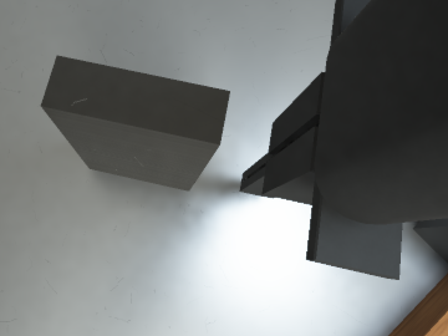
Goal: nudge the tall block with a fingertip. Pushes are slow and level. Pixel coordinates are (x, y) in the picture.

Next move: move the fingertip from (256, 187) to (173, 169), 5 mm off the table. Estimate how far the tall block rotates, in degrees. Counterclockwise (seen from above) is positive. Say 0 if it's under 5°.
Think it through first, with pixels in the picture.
In the picture, it goes mostly left.
The center of mass is at (140, 140). Projected to the push's height, it's at (142, 162).
The push's line passes through the center of mass.
Pushing left, through the center of mass, slides it with almost no turn.
Answer: 0
